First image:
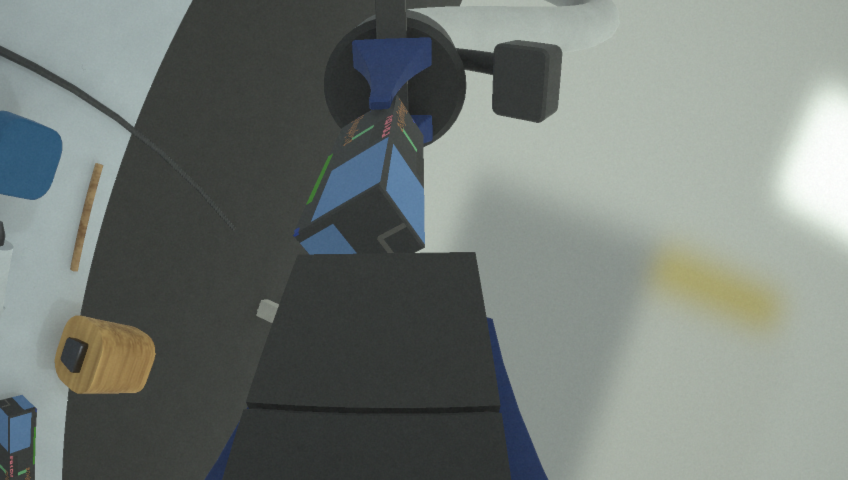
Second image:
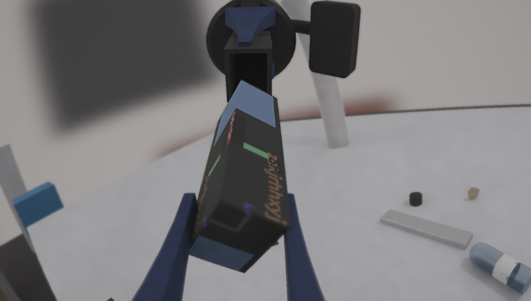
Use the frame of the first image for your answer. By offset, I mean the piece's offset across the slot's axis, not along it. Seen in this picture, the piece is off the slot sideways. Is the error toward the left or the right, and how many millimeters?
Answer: Toward the left, 8 mm
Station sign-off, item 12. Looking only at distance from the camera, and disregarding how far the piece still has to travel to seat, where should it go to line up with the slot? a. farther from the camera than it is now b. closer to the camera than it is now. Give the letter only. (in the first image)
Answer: b
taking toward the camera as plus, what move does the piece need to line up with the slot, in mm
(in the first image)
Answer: +2 mm
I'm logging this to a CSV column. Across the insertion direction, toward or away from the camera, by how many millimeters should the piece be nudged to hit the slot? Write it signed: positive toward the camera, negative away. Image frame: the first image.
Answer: 2
